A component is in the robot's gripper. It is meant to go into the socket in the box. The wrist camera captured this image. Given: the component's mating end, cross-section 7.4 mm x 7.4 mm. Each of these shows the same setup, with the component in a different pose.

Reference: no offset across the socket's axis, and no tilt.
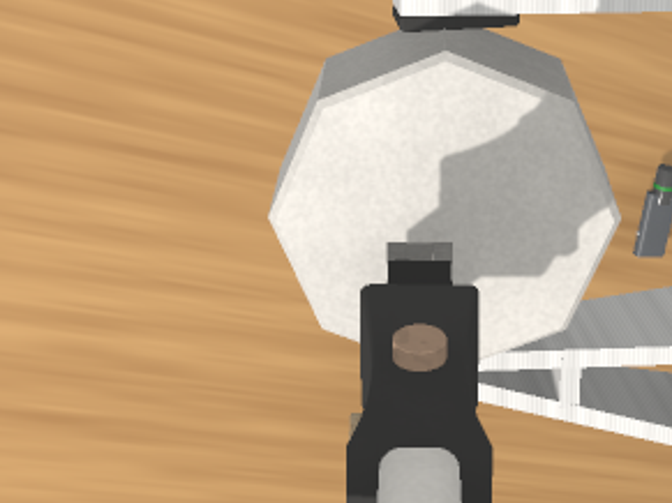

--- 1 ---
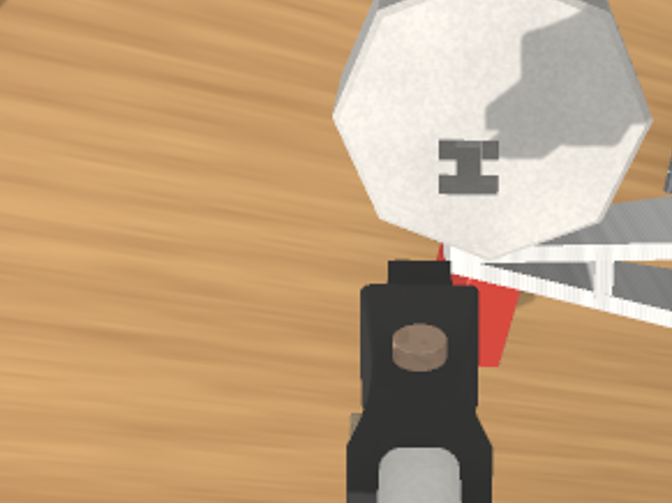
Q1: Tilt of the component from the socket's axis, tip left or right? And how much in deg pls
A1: left, 1°
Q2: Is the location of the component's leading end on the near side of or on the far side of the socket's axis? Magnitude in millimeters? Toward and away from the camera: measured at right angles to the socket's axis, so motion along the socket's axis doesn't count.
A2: far side, 4.9 mm
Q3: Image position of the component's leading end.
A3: (419, 281)
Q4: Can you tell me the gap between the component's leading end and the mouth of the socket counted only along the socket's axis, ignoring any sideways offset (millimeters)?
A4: 21.3 mm

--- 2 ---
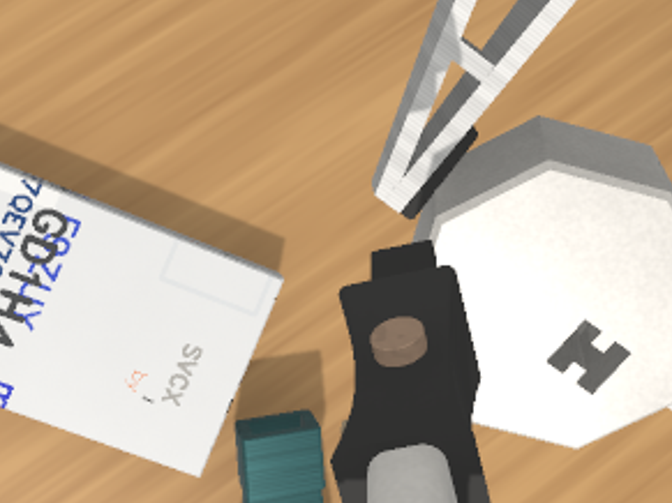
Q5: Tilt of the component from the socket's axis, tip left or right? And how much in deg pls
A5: left, 2°
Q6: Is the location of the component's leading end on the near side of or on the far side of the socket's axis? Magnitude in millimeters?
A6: near side, 22.3 mm
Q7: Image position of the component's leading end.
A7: (407, 265)
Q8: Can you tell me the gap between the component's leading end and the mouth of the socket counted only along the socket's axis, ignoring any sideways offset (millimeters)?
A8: 11.5 mm

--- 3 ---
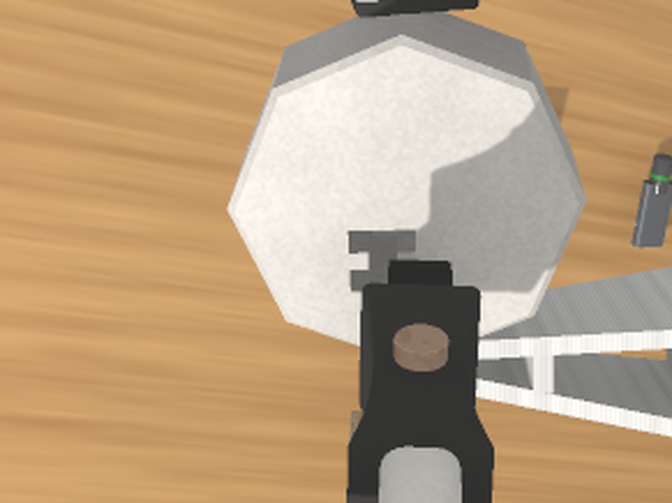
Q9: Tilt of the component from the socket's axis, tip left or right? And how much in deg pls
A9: 0°
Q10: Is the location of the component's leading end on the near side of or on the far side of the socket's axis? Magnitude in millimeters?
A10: far side, 2.5 mm
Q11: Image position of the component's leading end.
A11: (419, 281)
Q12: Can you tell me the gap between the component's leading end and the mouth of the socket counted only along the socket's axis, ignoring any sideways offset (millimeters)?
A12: 0.1 mm

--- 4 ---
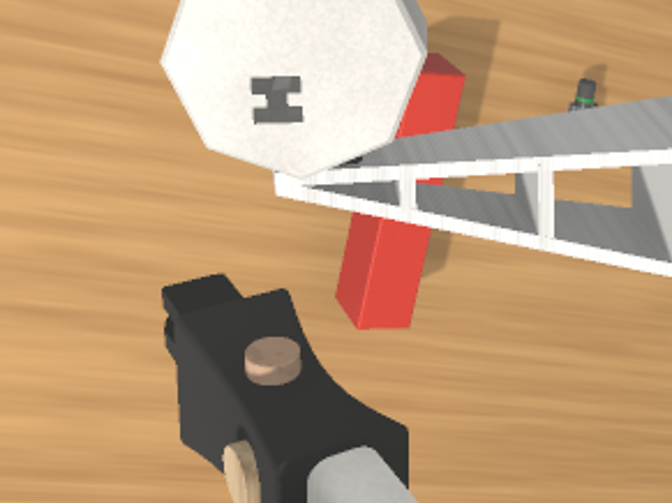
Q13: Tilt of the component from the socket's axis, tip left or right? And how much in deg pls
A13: left, 27°
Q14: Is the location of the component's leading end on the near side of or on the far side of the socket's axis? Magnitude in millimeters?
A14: far side, 1.6 mm
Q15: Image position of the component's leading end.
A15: (189, 302)
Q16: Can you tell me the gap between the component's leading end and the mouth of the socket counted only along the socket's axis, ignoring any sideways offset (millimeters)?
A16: 60.6 mm

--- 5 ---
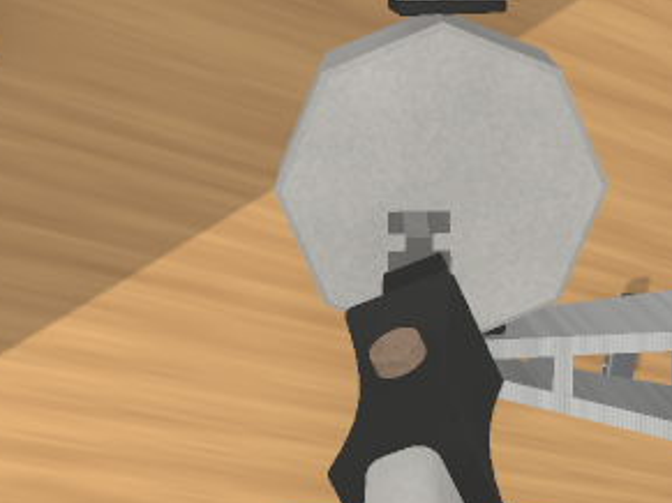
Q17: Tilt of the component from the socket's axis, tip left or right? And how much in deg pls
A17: right, 4°
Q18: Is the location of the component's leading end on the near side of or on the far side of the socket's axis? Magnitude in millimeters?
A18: far side, 1.9 mm
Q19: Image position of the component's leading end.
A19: (424, 281)
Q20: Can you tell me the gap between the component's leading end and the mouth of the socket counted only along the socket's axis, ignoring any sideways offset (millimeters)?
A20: 9.6 mm

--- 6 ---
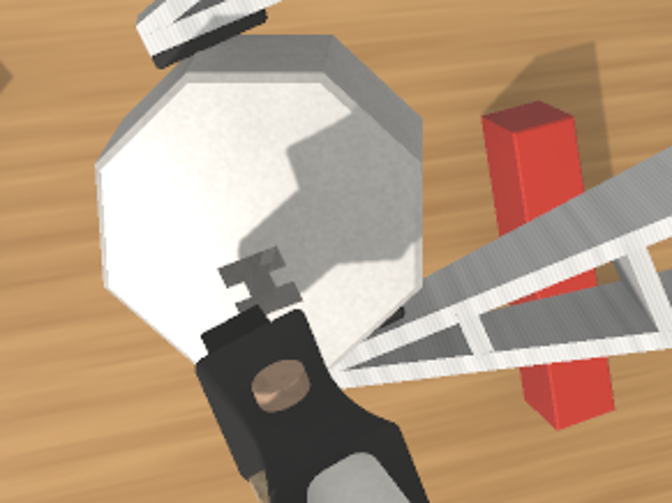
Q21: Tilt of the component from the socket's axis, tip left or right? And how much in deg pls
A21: left, 21°
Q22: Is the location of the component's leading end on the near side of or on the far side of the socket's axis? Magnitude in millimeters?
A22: far side, 3.6 mm
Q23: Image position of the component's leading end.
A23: (236, 339)
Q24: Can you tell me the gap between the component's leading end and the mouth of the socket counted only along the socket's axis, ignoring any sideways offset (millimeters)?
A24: 7.5 mm

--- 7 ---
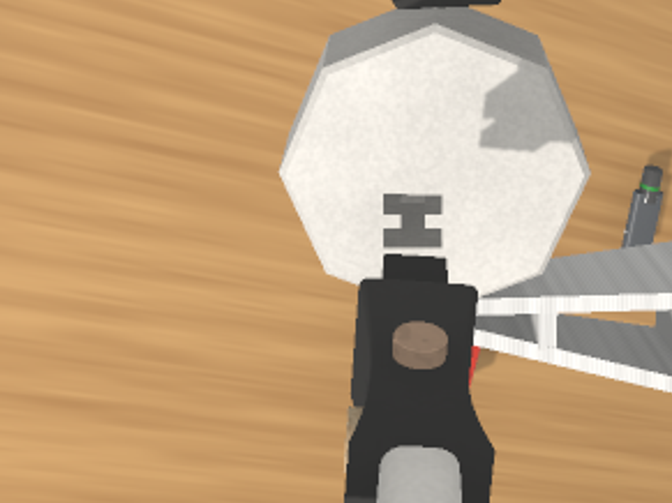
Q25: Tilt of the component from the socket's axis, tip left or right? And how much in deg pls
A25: left, 1°
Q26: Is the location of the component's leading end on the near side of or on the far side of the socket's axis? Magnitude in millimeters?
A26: near side, 3.6 mm
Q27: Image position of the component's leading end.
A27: (412, 276)
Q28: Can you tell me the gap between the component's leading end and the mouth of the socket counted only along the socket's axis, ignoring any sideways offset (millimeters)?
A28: 23.0 mm
